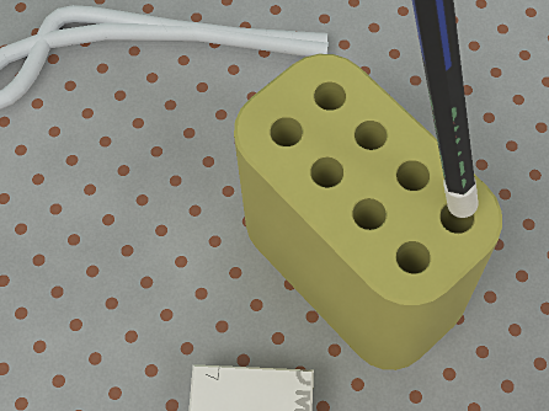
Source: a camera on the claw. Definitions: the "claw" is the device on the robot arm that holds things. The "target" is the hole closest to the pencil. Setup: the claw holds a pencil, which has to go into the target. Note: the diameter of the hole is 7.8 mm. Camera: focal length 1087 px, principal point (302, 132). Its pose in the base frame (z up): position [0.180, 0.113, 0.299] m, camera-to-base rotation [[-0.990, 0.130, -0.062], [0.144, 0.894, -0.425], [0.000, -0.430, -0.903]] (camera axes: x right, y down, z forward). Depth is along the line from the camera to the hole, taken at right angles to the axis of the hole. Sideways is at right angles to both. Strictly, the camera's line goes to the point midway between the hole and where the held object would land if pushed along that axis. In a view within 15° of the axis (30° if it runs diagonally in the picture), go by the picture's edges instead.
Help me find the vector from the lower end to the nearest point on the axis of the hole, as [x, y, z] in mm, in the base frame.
[1.8, 2.5, 0.0]

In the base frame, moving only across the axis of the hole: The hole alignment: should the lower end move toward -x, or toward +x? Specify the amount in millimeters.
+x, 2 mm

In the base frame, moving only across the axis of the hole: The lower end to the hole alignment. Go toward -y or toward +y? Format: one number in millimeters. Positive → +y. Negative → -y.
2

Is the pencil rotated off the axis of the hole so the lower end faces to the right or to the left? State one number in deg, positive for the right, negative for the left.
10

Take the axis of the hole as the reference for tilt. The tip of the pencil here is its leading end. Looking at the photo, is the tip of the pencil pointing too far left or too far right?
It's pointing too far right.

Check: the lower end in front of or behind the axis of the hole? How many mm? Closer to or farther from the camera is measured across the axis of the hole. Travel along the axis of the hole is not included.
behind, 3 mm

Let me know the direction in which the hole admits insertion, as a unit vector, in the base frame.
[0.00, 0.00, -1.00]

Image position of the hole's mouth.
(457, 217)

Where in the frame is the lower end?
(463, 205)

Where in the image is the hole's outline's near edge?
(451, 231)

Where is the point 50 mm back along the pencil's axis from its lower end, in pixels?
(448, 107)

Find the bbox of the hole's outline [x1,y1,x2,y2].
[440, 201, 473, 232]

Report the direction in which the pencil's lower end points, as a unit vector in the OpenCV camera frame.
[0.19, 0.43, 0.88]

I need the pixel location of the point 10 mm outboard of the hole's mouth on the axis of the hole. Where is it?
(462, 200)

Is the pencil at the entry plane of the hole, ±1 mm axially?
yes

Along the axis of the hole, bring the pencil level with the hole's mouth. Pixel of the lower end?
(462, 206)
